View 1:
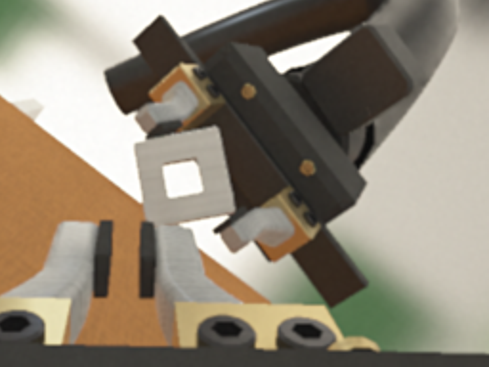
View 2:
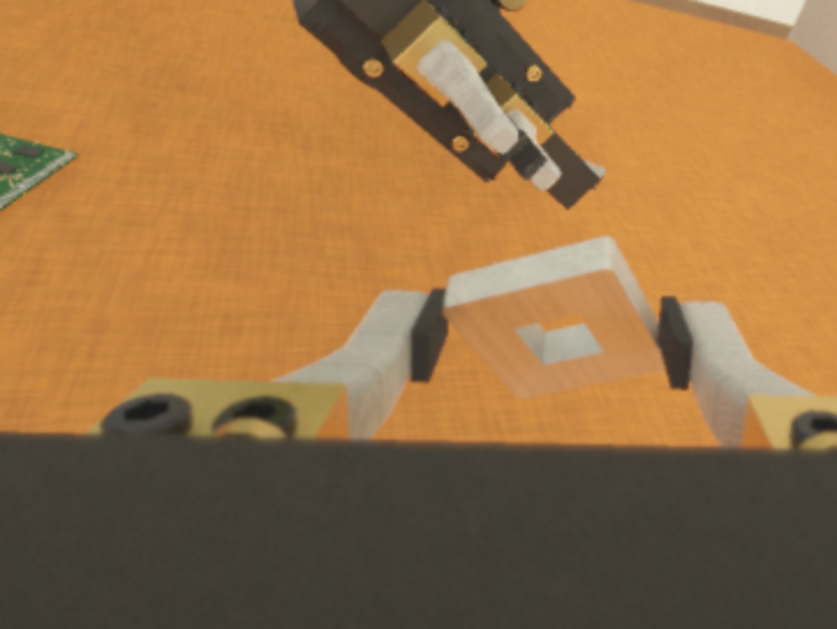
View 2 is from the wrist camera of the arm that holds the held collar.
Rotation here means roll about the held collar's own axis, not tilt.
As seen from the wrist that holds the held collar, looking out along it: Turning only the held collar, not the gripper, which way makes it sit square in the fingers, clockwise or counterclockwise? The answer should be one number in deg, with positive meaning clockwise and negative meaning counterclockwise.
25

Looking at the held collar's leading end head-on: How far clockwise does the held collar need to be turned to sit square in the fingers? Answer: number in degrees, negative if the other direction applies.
-25

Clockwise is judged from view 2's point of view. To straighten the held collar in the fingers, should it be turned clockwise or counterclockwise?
clockwise

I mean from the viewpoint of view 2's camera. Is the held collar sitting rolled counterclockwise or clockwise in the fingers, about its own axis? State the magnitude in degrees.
counterclockwise, 25°
